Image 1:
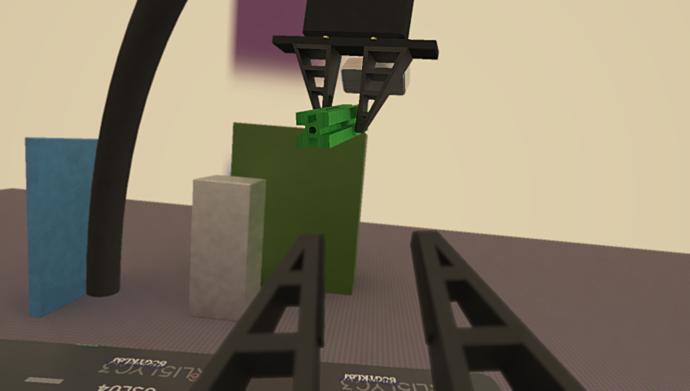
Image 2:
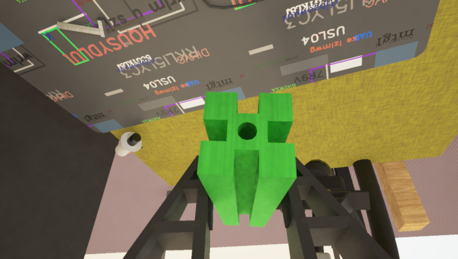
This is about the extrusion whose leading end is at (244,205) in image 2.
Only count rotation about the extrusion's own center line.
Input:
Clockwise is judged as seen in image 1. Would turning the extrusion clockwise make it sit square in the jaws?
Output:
yes
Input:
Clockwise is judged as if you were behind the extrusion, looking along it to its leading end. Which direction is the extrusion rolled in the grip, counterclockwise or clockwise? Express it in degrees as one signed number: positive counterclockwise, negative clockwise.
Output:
-5
